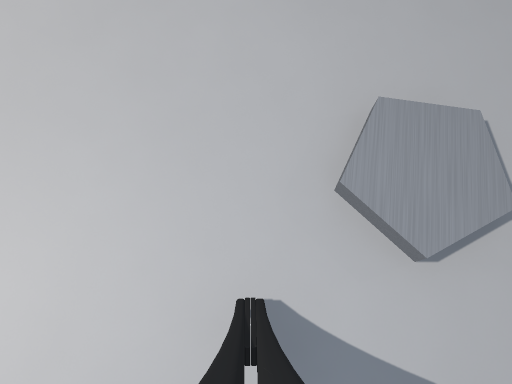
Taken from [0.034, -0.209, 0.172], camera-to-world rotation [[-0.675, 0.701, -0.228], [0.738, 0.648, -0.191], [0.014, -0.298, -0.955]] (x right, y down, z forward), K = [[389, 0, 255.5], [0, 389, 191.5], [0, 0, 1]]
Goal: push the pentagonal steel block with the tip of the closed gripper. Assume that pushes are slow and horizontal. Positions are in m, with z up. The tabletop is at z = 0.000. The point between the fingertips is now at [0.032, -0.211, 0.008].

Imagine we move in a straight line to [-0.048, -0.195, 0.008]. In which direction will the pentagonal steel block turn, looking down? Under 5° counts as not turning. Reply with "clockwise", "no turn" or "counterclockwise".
no turn

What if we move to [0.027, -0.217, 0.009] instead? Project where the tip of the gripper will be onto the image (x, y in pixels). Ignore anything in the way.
[248, 288]

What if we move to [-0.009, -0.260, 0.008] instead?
[232, 161]
